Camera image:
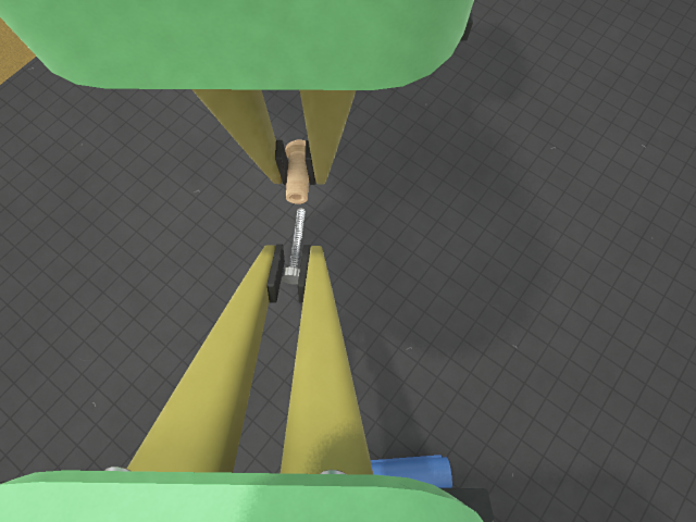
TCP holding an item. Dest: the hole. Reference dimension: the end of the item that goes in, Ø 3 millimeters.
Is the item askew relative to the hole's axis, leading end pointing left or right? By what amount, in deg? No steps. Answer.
Right, 4 degrees

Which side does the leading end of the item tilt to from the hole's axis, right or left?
Right

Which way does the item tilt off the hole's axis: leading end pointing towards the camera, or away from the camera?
Away

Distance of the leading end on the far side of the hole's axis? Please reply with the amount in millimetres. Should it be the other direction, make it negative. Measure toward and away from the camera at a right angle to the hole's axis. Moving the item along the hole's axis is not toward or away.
-4.5

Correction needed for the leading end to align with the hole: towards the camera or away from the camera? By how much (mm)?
Away, 4.5 mm

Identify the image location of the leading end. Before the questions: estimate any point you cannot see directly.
[301, 210]

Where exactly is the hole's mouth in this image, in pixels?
[296, 198]

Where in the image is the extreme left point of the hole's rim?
[290, 197]

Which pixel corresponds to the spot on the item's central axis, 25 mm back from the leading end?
[292, 272]

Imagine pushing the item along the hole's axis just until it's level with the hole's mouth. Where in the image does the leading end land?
[302, 192]

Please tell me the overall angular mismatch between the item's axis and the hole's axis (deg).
5 degrees
